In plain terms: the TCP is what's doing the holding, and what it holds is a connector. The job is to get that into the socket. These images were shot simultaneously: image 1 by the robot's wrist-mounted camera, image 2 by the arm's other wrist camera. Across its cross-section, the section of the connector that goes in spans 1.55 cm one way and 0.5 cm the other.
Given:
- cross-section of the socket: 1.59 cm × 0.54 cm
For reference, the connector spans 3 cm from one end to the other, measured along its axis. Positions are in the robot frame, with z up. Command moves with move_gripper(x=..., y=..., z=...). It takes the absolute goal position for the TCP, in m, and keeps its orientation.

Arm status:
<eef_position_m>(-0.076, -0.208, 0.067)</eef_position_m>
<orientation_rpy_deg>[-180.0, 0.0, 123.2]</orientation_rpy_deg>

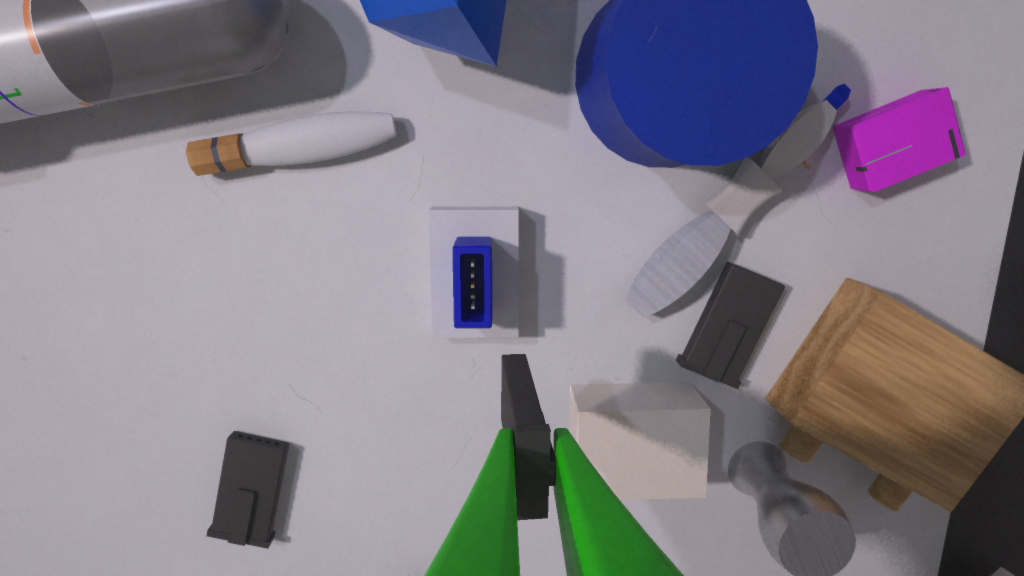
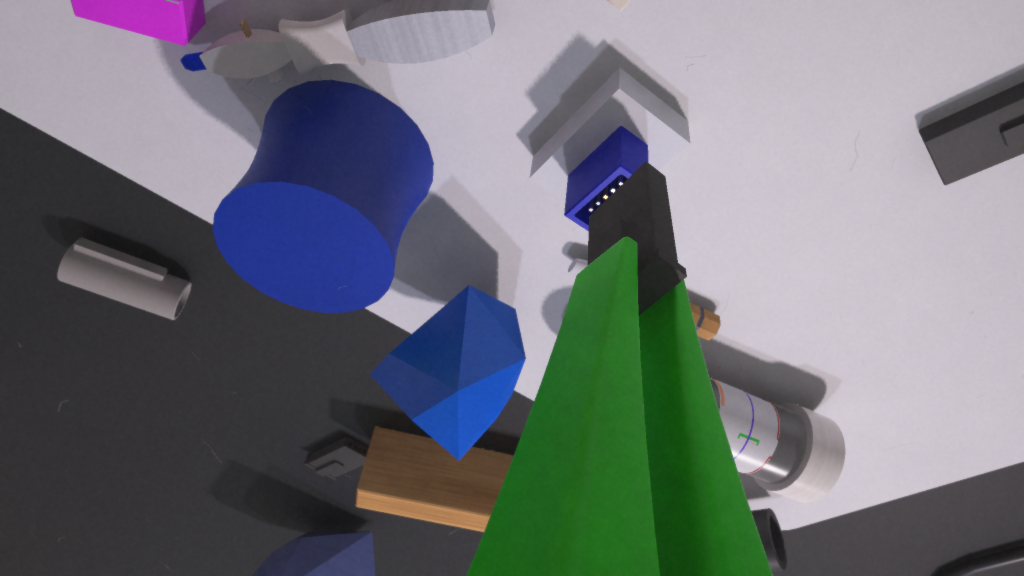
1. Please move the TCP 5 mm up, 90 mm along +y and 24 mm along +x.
move_gripper(x=-0.052, y=-0.118, z=0.072)
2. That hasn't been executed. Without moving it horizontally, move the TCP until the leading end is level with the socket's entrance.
move_gripper(x=-0.076, y=-0.208, z=0.046)
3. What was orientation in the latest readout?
[-180.0, 0.0, 123.2]
